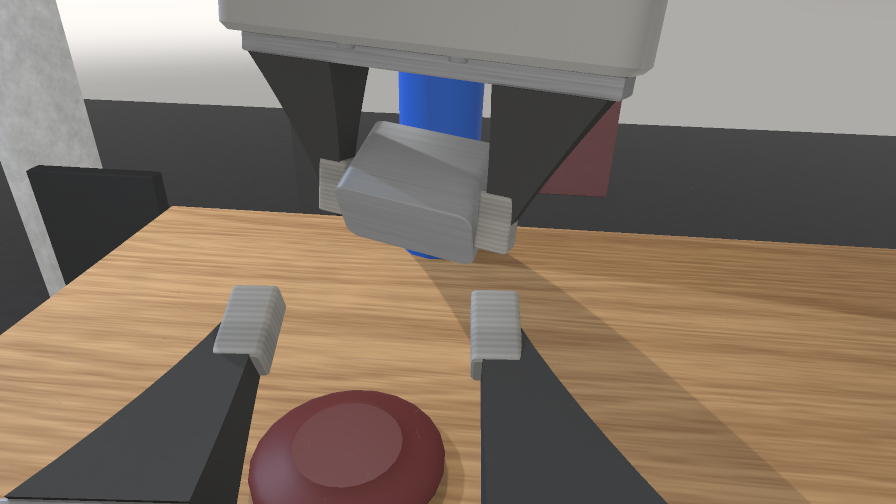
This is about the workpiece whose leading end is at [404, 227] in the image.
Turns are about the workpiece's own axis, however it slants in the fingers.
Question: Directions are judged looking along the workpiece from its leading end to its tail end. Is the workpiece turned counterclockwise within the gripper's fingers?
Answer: no
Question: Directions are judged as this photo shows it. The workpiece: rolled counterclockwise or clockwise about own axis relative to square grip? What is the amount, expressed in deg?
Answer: 5° clockwise
